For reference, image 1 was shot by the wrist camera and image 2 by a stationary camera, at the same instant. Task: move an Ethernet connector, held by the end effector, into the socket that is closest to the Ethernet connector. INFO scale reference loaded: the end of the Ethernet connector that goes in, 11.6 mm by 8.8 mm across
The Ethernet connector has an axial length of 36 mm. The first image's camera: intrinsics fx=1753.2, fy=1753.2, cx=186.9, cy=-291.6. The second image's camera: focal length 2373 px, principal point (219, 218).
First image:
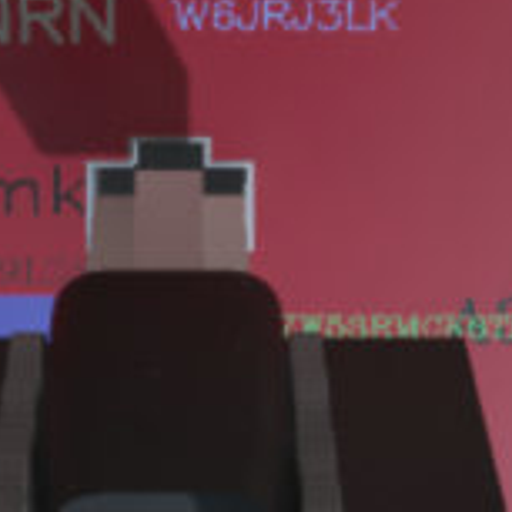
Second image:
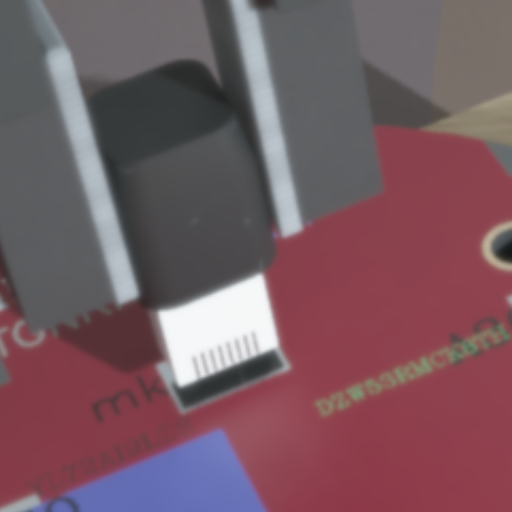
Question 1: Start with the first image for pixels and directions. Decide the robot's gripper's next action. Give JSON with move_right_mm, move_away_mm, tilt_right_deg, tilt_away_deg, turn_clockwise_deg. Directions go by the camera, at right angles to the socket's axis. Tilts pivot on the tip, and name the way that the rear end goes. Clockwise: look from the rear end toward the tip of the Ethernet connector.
{"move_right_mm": 0.0, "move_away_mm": -0.1, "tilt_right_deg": 0, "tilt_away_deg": 0, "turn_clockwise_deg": 0}
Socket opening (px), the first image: (169, 206)
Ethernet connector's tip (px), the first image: (169, 231)
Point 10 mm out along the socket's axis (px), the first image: (168, 281)
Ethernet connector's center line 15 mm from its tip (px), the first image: (167, 355)
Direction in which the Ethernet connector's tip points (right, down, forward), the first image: [0.00, -0.28, 0.96]
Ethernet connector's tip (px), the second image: (218, 347)
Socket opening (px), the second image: (223, 367)
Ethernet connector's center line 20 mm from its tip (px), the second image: (185, 219)
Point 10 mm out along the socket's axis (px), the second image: (207, 305)
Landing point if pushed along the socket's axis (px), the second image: (223, 367)
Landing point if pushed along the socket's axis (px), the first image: (169, 207)
